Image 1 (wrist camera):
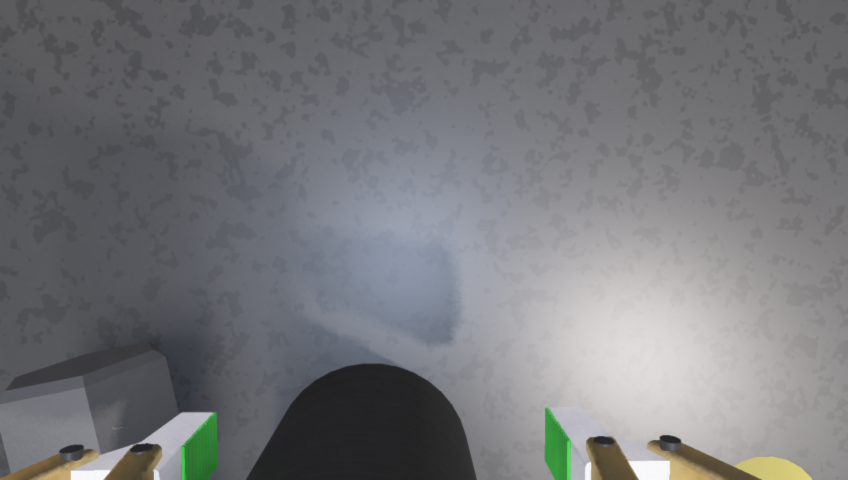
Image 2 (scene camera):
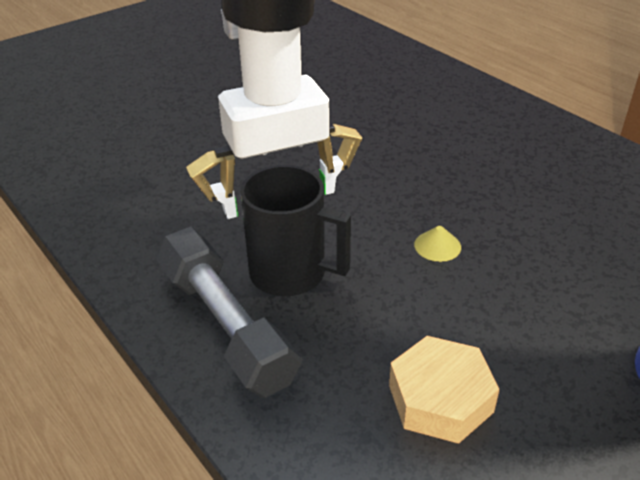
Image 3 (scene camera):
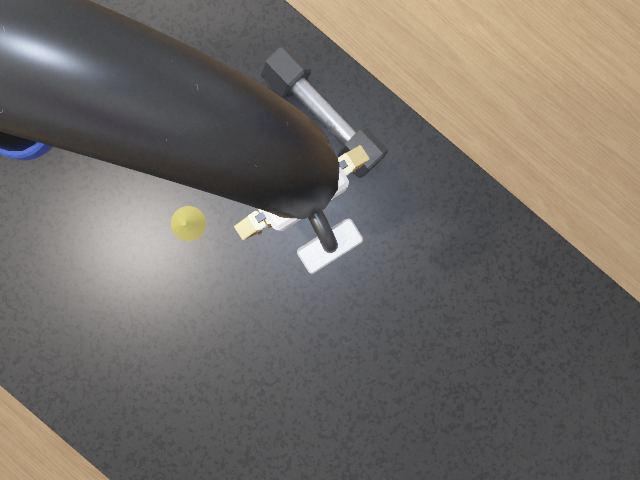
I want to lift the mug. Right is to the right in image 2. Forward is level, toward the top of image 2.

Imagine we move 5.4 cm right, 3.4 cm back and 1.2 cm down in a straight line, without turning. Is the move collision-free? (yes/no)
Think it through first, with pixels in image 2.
Path of the gripper's tip: (279, 200) to (335, 232)
Height above the table: 5.9 cm to 4.7 cm
After 0.9 cm, a finger hits the mug at (241, 185).
Answer: no
